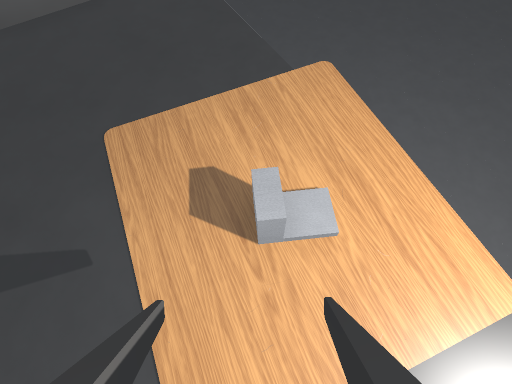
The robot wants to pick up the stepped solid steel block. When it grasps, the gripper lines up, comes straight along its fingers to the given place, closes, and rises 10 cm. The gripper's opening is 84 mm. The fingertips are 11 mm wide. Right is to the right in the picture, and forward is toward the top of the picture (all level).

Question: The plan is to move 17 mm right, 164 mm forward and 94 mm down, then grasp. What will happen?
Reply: The fingers miss it, and close on air.
